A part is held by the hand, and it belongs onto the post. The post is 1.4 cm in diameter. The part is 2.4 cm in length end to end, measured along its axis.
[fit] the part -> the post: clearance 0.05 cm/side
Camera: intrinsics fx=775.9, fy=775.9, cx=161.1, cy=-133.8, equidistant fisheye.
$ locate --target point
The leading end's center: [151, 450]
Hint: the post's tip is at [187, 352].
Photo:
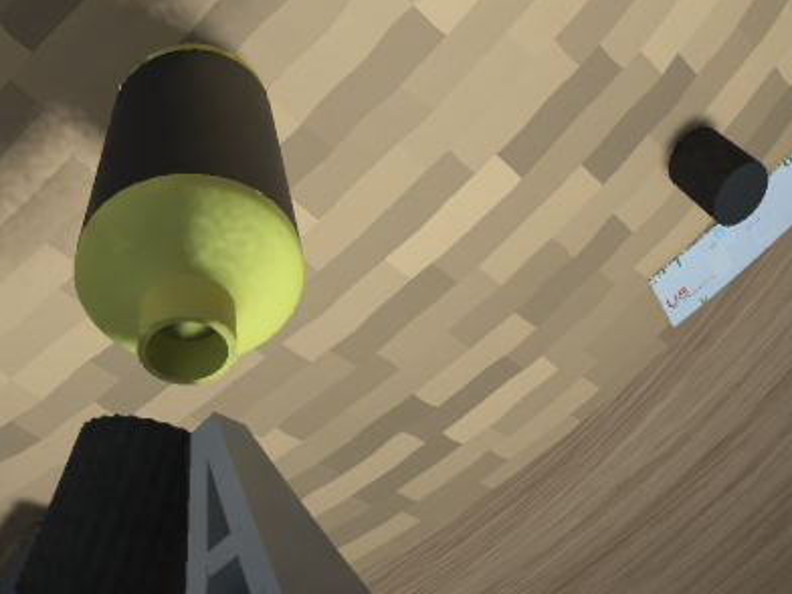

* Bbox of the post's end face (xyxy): [136, 315, 237, 386]
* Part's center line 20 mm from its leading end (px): [106, 583]
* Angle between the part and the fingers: 26°
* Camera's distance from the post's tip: 11.4 cm
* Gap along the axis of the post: 14.1 mm
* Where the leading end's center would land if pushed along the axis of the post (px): [157, 381]
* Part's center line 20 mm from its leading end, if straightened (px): [141, 572]

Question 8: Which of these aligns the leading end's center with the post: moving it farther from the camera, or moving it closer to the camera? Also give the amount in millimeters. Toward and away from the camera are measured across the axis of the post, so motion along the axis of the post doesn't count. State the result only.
Closer, 6.2 mm

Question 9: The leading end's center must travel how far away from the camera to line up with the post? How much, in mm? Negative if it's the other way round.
-6.2

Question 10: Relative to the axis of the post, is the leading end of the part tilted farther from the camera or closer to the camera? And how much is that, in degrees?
Closer, 15°

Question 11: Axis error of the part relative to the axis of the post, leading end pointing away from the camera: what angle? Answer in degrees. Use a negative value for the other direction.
-15

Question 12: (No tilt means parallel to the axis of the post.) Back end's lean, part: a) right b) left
b

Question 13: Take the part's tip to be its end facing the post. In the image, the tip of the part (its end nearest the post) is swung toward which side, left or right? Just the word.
right
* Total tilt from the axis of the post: 19°
